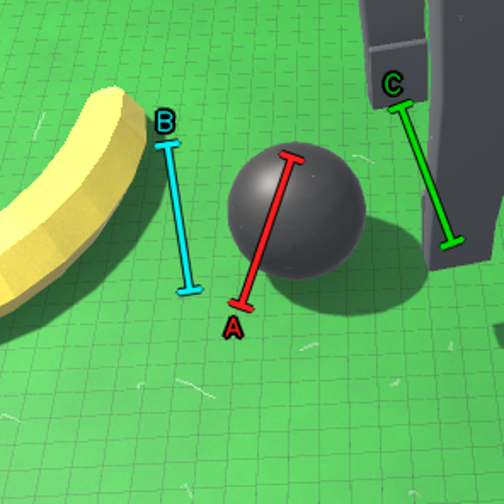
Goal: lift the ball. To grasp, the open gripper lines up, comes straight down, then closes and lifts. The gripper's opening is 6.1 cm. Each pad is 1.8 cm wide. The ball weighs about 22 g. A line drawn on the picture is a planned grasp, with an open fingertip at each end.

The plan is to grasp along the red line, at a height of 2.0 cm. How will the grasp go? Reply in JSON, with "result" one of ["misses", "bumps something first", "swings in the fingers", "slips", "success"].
{"result": "success"}
